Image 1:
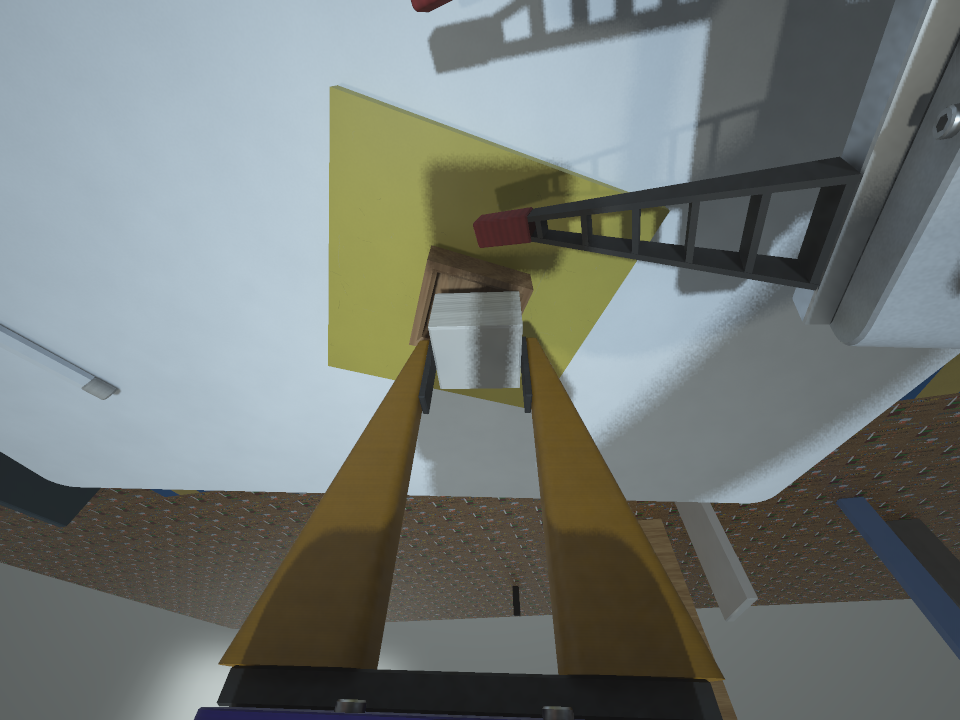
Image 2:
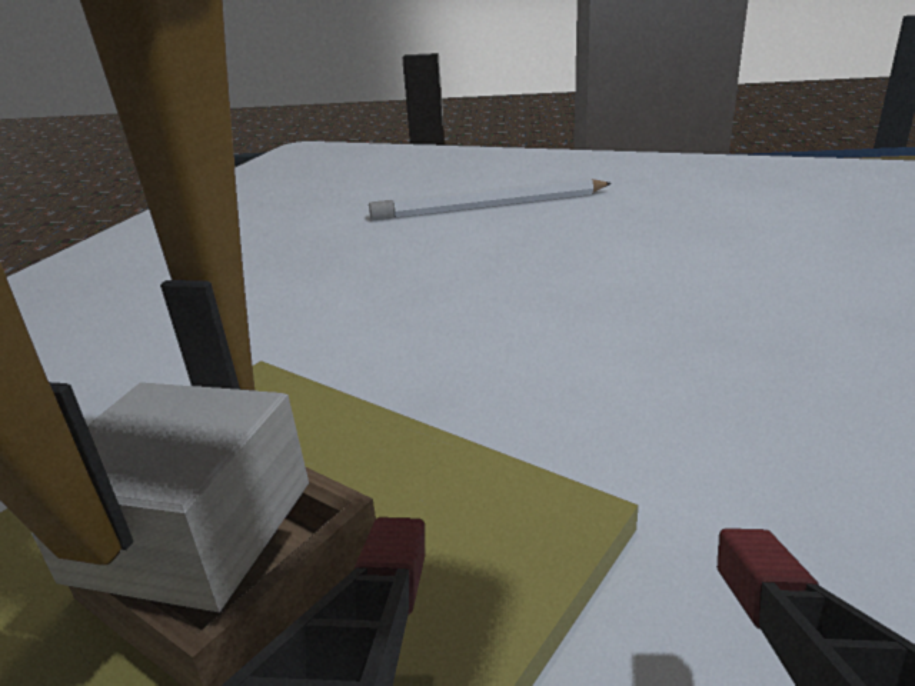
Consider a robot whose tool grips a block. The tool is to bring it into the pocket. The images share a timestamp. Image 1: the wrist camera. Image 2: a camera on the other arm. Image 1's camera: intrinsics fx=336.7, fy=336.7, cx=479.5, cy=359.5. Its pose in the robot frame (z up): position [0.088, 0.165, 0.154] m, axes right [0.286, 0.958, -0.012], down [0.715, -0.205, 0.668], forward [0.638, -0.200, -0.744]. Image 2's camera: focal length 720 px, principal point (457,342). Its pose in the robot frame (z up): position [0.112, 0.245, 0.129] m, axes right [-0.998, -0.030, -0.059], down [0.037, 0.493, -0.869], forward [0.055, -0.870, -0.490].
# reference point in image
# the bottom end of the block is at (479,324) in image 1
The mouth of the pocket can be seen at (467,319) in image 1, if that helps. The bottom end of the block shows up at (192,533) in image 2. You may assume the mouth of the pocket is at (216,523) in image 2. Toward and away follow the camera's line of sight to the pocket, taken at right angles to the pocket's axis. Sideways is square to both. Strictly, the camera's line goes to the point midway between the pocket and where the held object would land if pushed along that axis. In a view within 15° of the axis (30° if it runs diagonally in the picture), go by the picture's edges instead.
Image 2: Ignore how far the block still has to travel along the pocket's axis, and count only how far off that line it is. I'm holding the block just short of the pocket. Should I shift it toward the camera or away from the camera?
I should shift it away from the camera.
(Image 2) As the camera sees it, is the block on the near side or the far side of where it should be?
the near side
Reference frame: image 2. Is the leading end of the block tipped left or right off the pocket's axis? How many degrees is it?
right, 1.0°
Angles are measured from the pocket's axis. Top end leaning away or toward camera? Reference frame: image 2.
away
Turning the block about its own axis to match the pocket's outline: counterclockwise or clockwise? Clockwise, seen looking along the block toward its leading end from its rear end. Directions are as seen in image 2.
clockwise
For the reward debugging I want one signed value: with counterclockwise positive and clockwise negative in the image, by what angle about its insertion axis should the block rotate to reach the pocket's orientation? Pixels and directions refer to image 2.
-20.0°
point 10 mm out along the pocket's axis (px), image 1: (466,332)
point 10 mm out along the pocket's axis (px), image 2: (205,487)
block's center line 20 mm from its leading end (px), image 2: (165,455)
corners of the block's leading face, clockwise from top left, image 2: (171,472), (303,488), (219,610), (65,583)
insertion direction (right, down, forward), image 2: [0.06, 0.87, 0.49]
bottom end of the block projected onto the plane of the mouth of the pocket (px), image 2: (195,541)
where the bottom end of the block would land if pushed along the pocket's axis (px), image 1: (479,321)
